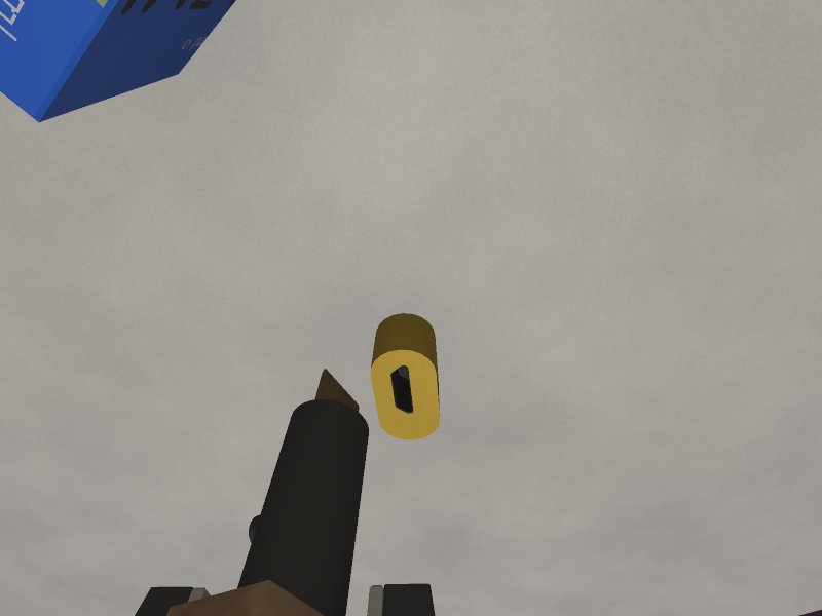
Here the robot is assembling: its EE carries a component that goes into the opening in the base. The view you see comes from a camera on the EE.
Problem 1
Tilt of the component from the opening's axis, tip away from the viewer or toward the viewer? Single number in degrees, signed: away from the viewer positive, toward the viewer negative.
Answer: 0
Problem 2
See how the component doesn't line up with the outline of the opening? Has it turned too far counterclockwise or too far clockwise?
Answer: counterclockwise
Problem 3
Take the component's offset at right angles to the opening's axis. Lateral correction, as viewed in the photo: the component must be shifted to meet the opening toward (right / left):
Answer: Right
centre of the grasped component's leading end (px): (338, 388)
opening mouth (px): (401, 390)
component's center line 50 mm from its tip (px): (294, 591)
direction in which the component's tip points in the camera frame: [0.03, -0.57, 0.82]
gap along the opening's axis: 2.0 mm
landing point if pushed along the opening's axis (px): (339, 383)
